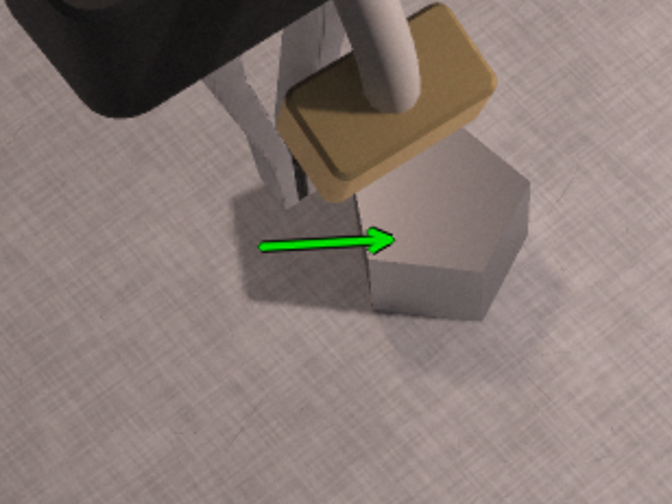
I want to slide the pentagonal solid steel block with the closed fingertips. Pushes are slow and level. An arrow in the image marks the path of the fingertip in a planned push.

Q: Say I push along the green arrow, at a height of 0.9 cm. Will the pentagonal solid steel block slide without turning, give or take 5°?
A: Yes
